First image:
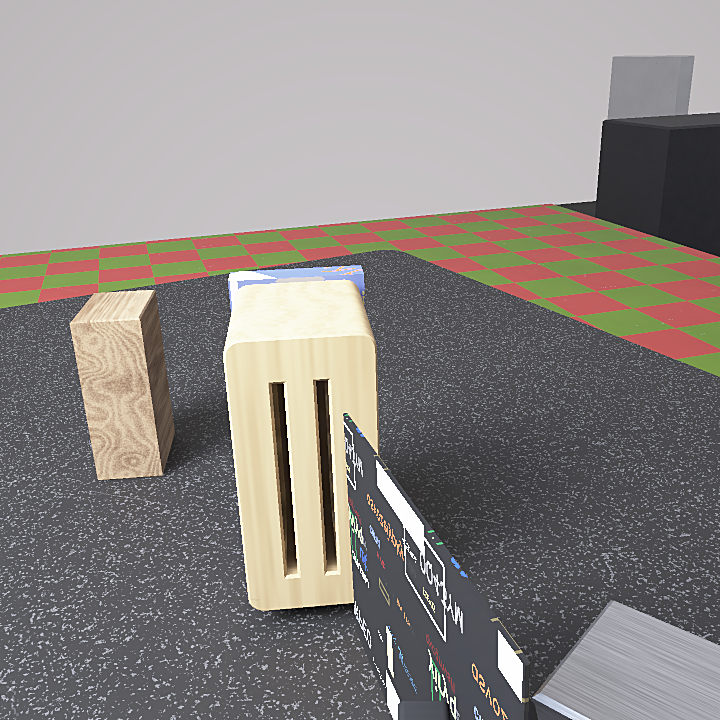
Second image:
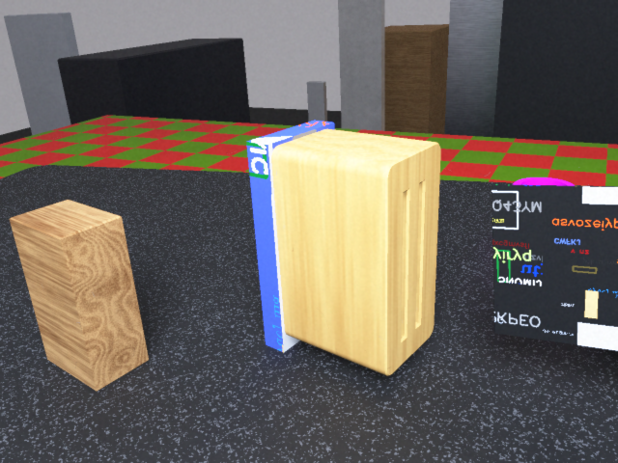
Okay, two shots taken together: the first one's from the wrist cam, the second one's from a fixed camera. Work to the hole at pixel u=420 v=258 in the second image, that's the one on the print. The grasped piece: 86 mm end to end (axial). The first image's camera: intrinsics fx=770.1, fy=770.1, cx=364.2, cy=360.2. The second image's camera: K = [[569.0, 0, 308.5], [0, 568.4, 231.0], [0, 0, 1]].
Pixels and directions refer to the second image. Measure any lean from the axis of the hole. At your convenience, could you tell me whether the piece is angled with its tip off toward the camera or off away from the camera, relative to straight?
Toward
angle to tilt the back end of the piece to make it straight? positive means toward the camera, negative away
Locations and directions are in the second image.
+6°
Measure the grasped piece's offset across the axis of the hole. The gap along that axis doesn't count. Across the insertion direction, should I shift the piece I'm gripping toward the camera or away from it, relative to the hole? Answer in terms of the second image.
I should shift it toward the camera.
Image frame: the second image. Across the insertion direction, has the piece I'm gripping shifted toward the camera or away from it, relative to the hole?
It has shifted away from the camera.
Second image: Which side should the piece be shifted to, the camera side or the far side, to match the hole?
The camera side, 2 mm.
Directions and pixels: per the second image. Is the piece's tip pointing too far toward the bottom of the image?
Yes
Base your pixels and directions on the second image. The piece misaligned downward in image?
No
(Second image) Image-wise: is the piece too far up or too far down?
Too far up
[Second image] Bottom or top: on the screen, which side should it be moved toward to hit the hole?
bottom
